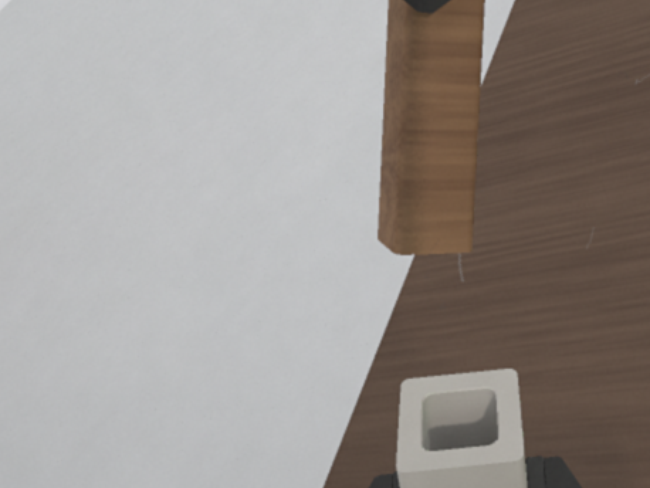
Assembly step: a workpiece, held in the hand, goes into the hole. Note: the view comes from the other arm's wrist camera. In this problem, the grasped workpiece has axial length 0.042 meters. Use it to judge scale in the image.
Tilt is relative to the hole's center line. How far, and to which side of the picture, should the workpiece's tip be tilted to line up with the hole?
10° to the right

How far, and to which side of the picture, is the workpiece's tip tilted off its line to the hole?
10° to the left

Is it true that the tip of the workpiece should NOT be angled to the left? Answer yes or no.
yes

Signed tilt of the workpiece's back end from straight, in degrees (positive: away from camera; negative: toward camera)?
+24°

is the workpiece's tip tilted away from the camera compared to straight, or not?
no

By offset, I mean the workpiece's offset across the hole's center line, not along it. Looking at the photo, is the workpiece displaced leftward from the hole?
Yes

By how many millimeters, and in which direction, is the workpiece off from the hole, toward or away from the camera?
0.6 mm toward the camera

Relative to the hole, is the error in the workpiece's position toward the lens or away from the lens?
Toward the lens
